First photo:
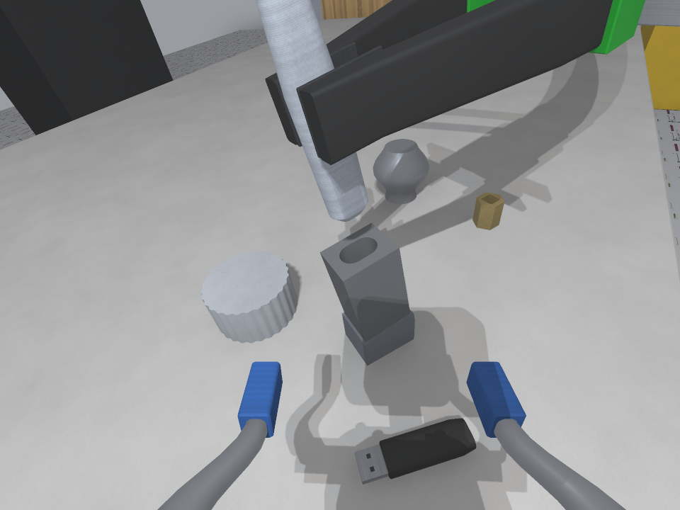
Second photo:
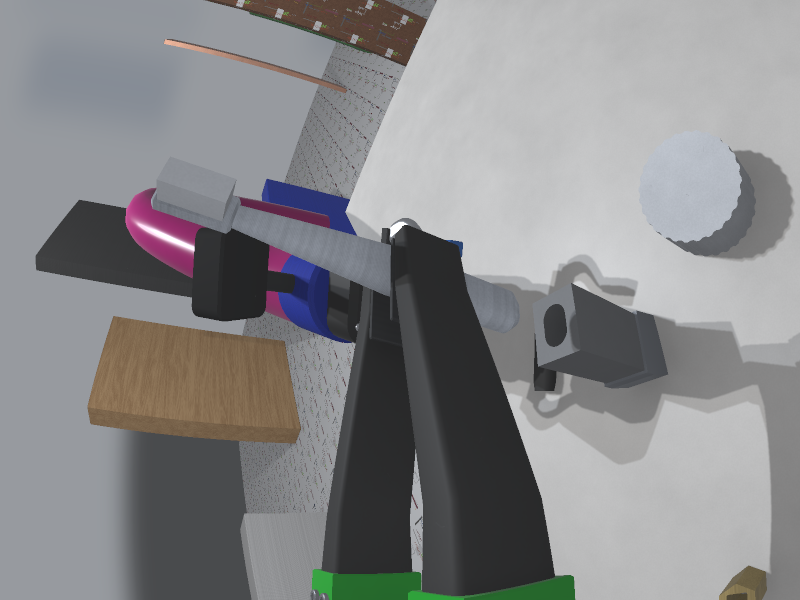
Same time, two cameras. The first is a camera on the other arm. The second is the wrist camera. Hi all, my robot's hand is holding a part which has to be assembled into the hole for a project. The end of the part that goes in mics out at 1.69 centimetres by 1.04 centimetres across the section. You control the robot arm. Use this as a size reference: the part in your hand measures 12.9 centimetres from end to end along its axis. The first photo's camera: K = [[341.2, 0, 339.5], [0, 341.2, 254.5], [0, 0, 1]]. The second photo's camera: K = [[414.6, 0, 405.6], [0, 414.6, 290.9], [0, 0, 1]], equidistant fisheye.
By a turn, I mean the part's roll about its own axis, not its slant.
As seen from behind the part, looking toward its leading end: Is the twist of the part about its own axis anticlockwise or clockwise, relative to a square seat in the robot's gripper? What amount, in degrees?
clockwise, 6°
